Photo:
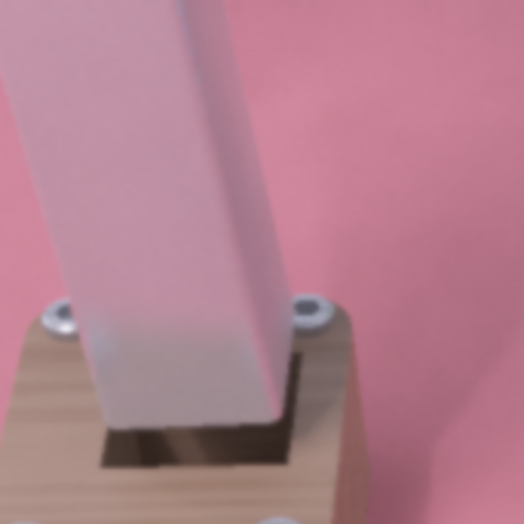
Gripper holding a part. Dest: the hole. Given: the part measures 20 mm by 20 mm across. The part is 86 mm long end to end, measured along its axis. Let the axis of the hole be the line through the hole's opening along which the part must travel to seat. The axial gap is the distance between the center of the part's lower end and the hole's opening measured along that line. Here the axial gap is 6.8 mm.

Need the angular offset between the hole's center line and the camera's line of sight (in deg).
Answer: 52.9°

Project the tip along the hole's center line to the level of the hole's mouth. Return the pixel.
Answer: (209, 412)

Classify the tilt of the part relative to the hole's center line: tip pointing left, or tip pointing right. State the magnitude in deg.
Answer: right, 4.0°

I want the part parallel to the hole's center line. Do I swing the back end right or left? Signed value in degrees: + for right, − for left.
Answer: 4.0

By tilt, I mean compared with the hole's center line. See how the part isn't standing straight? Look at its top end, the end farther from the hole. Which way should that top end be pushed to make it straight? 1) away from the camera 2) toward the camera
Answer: 1

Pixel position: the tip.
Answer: (202, 365)

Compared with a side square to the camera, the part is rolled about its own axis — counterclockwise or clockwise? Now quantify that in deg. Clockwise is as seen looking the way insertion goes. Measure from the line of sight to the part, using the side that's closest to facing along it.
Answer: clockwise, 15.9°

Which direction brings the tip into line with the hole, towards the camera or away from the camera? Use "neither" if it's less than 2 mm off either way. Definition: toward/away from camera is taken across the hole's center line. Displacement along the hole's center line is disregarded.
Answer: neither

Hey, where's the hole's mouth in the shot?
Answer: (203, 409)

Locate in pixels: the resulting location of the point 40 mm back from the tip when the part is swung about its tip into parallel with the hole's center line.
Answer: (151, 64)

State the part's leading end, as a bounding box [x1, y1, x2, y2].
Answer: [103, 304, 296, 429]
